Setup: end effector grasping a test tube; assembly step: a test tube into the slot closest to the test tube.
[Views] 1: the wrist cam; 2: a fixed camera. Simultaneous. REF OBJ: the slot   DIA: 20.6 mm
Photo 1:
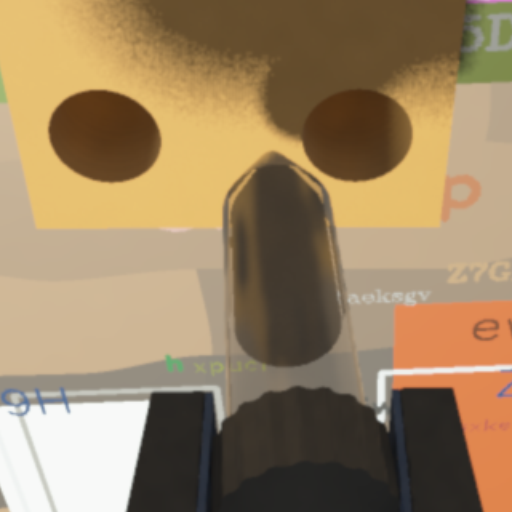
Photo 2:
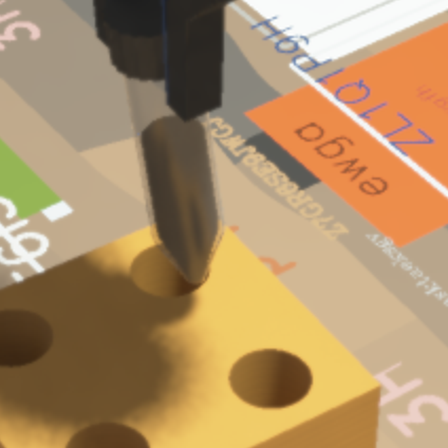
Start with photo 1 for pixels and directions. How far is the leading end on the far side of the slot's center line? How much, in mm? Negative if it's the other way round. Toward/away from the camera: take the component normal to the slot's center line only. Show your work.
Photo 1: leading end at [272, 162], slot at [357, 137]
Photo 2: leading end at [196, 278], slot at [170, 269]
Let g be the gap along the axis, d the offset away from photo 1's camera, and s the offset to the right in photo 1
s ≈ -15.4 mm
In photo 1 it looks 3.0 mm out along the axis: 0.57 g + 0.82 d + 0.05 s = 3.0
In photo 2 it looks 6.5 mm across the axis (right is positive): 0.83 d - 0.55 s = 6.5
Solving: g = 10.0 mm, d = -2.4 mm
Final answer: -2.4

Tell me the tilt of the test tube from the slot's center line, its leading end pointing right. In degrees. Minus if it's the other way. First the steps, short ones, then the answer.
Leading end at [272, 162]
50 mm back along its center line: [289, 343]
If it were straight, that would be at [269, 369]
The difference has a component of 22.2 px right
At about 7.03 px/mm, that's 22.2 / 7.03 = 3.2 mm
Its tail end leans asin(3.2 / 50) = 4° that way, so its leading end points left
Final answer: -4

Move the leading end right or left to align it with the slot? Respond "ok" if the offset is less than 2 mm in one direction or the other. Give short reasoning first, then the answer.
Leading end at [272, 162], slot at [357, 137]
Gap along the axis ≈ 10.2 mm
Pushed straight in, it lands at [273, 128]
Its miss has a component of 83.9 px left
Scale that way ≈ 5.44 px/mm
Offset = 83.9 / 5.44 = 15.4 mm
Final answer: right

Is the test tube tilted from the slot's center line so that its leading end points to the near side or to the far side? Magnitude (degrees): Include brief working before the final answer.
Leading end at [272, 162]
50 mm back along its center line: [289, 343]
If it were straight, that would be at [269, 369]
The difference has a component of 23.7 px to the near side
At about 4.86 px/mm, that's 23.7 / 4.86 = 4.9 mm
Its tail end leans asin(4.9 / 50) = 6° that way, so its leading end points to the far side
Final answer: far side, 6 deg
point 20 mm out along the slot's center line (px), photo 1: [362, 204]
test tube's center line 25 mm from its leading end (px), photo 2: [183, 203]
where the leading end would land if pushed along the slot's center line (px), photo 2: [196, 307]
